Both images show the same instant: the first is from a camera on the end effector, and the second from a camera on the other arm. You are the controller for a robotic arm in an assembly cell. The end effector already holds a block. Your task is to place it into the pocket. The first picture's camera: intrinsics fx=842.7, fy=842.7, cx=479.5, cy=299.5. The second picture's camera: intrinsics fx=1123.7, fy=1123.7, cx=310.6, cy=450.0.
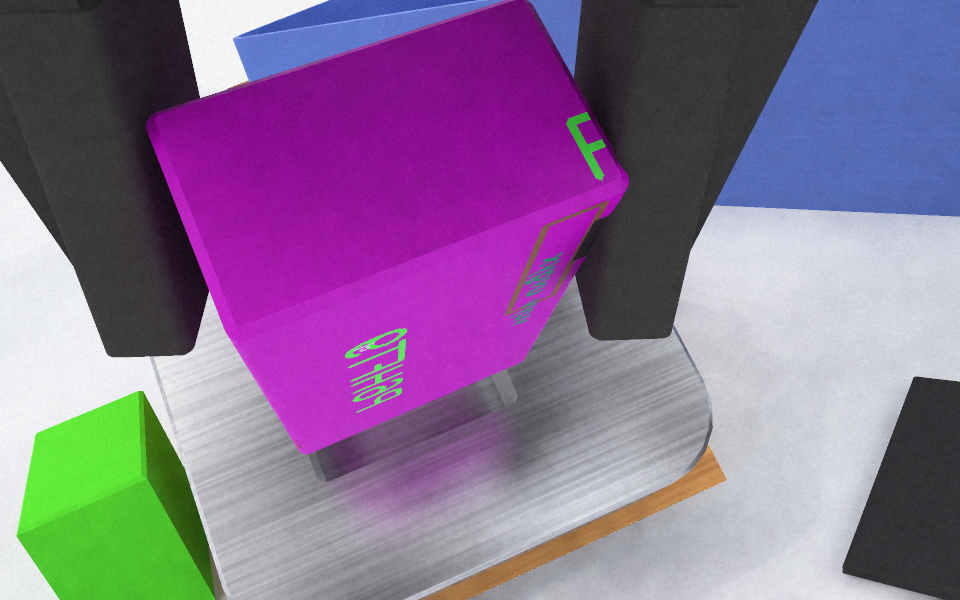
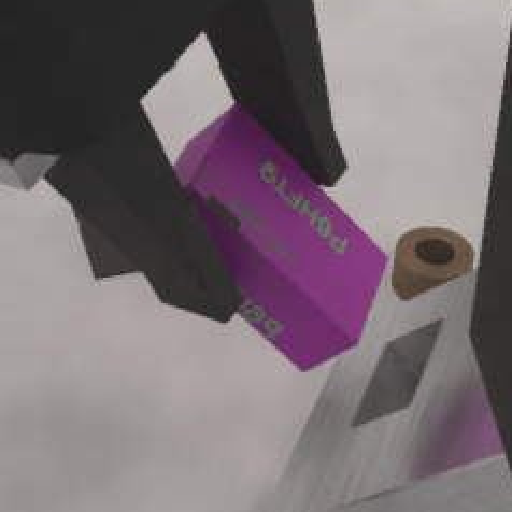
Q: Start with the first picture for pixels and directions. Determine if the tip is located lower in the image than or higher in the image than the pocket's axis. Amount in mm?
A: 0 mm
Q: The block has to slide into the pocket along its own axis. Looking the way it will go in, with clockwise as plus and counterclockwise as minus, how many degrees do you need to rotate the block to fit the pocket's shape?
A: +2°
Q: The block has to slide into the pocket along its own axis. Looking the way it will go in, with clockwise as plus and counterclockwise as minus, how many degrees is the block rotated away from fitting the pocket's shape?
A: -2°
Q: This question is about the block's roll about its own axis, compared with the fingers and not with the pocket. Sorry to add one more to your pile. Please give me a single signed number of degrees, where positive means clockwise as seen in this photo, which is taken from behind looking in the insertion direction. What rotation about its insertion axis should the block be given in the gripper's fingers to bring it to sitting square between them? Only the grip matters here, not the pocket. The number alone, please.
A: 22
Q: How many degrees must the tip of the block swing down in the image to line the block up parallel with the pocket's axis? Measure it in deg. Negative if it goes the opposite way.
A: 1
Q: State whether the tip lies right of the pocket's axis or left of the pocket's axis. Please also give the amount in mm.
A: 0 mm
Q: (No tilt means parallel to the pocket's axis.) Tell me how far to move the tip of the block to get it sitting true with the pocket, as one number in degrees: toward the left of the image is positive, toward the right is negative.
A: -4°
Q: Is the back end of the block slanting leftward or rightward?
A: It slants rightward.
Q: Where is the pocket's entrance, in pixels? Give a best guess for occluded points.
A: (397,383)
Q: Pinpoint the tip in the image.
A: (389,342)
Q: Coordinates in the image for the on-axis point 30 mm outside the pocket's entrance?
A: (383,310)
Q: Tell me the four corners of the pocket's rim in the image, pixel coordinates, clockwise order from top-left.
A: (275,365), (469,289), (520,400), (319,485)
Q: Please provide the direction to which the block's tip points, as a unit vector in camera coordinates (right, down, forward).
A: [-0.11, 0.32, 0.94]
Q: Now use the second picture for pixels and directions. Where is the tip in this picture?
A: (347,315)
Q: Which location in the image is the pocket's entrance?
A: (397,372)
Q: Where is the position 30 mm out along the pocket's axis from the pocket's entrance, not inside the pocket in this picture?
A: (310,274)
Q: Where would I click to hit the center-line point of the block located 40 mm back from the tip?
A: (212,184)
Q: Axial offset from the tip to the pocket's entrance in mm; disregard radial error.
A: 18 mm
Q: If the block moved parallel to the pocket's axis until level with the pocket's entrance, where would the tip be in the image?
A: (398,372)
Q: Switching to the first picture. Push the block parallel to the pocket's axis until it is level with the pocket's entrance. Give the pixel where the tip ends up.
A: (397,381)
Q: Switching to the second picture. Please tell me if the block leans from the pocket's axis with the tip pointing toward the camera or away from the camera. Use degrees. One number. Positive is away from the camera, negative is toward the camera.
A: 1
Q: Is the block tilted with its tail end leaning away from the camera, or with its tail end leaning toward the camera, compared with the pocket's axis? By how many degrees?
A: Toward, 1 deg
